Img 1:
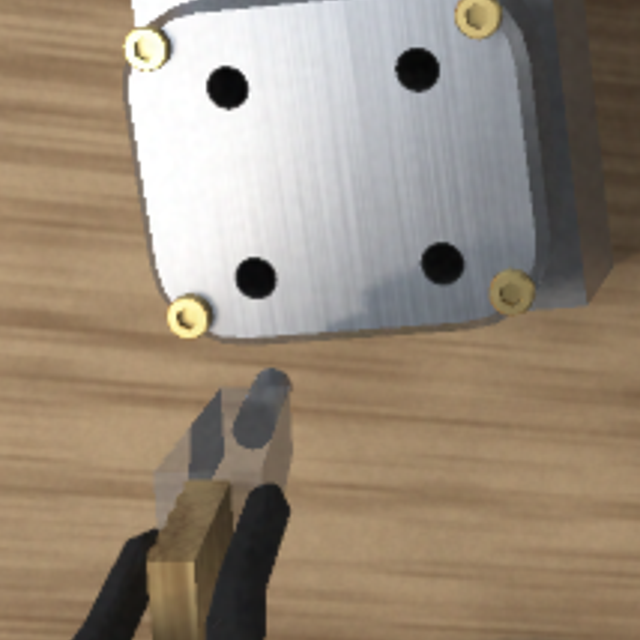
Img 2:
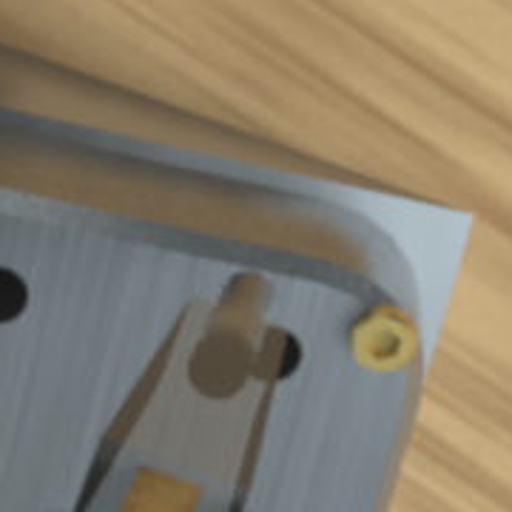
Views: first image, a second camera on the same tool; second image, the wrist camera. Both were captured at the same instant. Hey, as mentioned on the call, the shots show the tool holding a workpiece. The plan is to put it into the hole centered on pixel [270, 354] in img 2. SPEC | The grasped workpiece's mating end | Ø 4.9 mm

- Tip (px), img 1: (272, 385)
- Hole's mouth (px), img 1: (255, 278)
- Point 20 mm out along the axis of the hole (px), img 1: (208, 323)
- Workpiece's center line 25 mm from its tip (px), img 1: (238, 460)
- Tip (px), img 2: (249, 296)
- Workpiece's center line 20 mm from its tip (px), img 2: (206, 396)
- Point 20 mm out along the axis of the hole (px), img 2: (262, 462)
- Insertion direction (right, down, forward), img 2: [-0.10, -0.32, 0.94]
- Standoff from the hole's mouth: 12.0 mm
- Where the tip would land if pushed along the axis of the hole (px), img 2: (254, 238)
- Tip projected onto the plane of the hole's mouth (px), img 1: (297, 355)

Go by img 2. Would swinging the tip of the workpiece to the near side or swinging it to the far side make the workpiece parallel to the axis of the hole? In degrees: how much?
2° to the near side

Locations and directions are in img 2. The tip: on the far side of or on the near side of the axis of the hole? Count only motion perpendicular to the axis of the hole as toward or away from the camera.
Near side

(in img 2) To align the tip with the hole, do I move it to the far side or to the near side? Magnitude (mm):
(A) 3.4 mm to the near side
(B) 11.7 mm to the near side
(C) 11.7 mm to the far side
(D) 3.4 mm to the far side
C

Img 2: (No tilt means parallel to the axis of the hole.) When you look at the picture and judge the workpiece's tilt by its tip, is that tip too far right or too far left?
The tip is too far right.

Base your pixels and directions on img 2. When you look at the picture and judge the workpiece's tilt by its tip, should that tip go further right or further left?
The tip should go further left.
